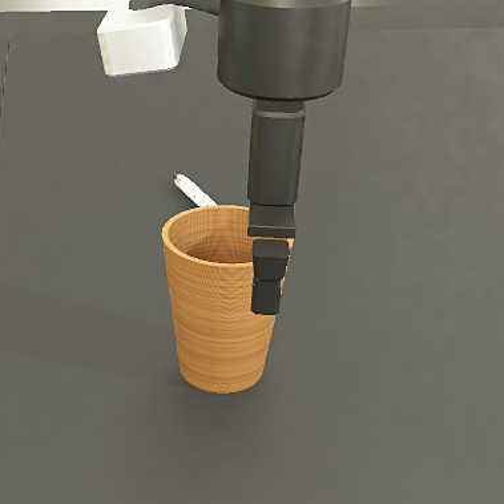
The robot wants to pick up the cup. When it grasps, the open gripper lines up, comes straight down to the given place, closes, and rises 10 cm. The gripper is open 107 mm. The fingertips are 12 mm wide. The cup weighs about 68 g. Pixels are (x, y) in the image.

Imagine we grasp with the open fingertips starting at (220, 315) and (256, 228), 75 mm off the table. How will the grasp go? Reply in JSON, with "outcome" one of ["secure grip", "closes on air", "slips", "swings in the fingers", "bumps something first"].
{"outcome": "secure grip"}
